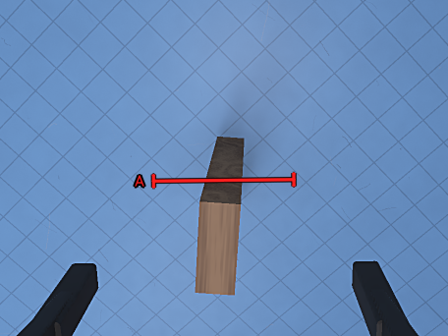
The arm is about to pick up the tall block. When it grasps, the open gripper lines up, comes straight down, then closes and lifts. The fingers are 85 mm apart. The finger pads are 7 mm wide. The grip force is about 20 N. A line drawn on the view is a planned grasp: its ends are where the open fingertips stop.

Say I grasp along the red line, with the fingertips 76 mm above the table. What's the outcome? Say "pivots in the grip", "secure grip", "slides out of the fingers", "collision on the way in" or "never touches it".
secure grip
